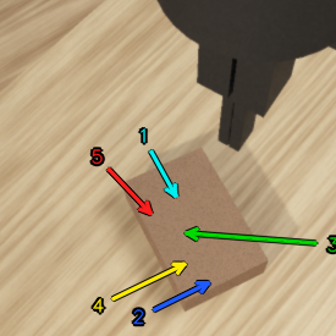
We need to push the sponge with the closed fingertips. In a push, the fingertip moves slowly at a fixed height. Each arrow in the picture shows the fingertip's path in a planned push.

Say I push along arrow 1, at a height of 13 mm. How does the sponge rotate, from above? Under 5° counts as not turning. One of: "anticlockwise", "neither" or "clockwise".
neither
